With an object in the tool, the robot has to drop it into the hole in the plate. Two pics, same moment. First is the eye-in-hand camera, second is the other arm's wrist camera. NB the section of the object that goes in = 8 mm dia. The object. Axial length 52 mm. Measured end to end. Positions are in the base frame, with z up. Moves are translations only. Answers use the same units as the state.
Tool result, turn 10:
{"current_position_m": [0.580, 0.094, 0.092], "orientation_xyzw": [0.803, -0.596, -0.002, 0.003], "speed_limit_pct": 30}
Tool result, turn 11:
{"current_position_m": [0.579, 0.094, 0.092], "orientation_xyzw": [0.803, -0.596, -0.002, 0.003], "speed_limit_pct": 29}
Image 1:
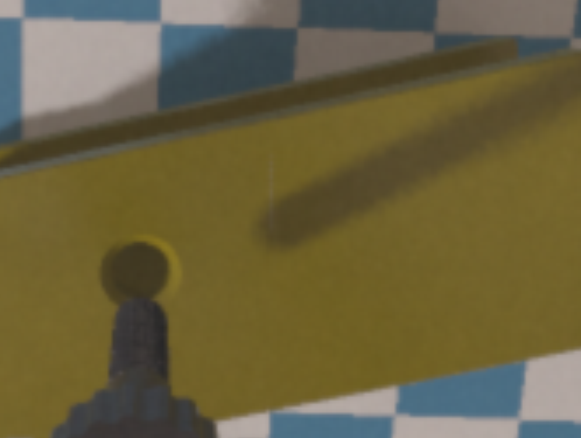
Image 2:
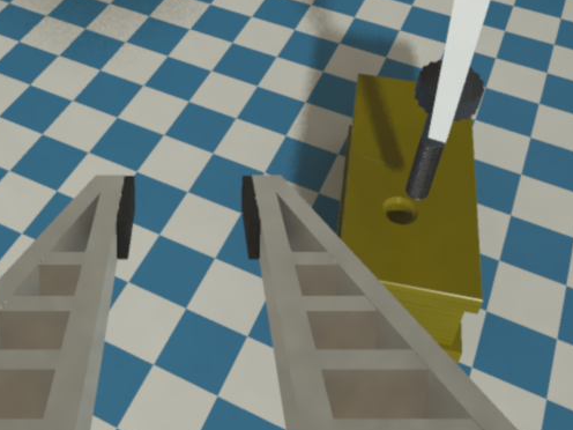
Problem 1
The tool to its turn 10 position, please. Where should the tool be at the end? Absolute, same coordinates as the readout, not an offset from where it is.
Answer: [0.580, 0.094, 0.092]
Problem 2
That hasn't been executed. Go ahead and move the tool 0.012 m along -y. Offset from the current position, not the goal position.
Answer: [0.000, -0.012, 0.000]
